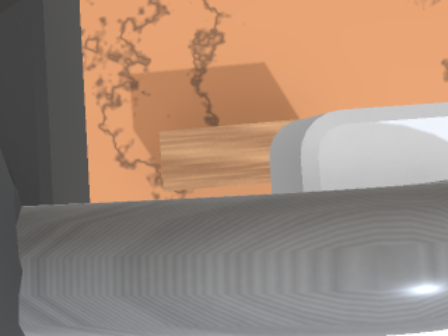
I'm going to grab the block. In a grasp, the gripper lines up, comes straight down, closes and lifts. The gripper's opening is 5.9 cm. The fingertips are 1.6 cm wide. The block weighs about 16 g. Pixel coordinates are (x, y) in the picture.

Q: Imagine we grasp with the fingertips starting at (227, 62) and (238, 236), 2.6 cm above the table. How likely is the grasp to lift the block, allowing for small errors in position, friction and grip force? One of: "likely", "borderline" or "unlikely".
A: borderline
